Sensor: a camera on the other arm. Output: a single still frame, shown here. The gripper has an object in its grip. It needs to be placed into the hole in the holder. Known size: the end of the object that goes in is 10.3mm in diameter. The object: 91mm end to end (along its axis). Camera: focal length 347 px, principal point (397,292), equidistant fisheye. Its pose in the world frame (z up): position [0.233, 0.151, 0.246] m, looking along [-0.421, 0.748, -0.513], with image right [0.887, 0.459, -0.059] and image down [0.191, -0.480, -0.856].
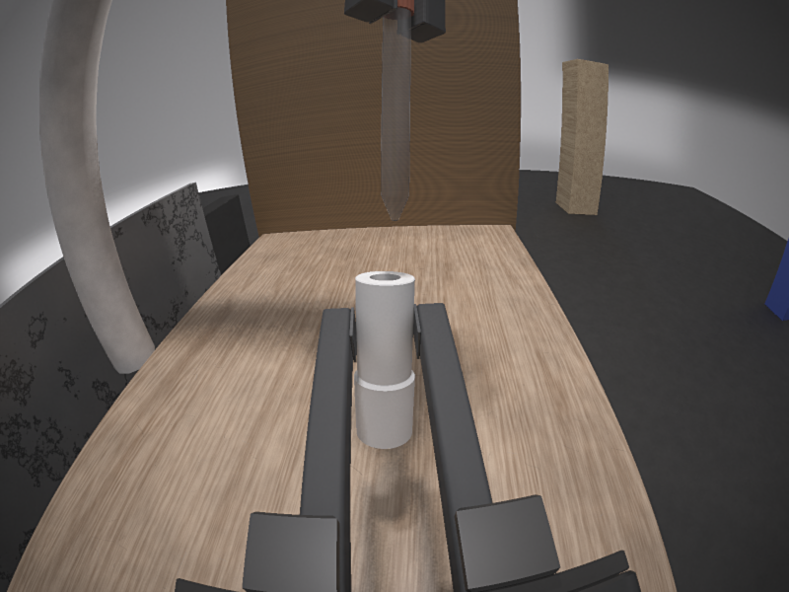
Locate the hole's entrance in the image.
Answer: (385,277)

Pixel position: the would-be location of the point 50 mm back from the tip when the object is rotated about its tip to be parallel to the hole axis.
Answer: (397,88)

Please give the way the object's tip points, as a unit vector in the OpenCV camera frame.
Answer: [-0.01, 0.95, 0.32]

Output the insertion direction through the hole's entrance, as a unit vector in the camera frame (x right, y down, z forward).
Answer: [-0.02, 0.96, 0.27]

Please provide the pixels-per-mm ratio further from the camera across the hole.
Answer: 0.6

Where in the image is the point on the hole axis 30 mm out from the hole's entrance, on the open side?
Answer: (386,199)

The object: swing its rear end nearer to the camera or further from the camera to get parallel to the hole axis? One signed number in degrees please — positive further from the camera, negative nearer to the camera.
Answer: 3

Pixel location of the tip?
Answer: (394,220)

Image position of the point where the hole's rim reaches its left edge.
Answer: (369,277)

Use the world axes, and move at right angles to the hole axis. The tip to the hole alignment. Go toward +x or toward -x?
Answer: -x

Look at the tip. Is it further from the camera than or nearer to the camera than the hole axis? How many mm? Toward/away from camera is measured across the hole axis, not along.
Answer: Nearer, 4 mm

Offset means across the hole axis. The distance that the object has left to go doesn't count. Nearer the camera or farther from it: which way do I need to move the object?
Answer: Farther from it.

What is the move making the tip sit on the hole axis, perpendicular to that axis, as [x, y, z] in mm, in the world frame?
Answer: [-4.9, 1.9, -0.8]

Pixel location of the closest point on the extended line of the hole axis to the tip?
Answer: (385,219)

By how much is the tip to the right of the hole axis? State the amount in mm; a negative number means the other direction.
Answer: 3

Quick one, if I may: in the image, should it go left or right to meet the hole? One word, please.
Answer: left

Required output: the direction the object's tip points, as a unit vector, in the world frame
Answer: [0.04, -0.22, -0.98]

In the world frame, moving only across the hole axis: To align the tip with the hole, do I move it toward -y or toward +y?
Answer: +y

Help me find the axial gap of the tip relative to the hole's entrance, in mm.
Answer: 22 mm

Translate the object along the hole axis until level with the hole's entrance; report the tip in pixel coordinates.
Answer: (393,279)
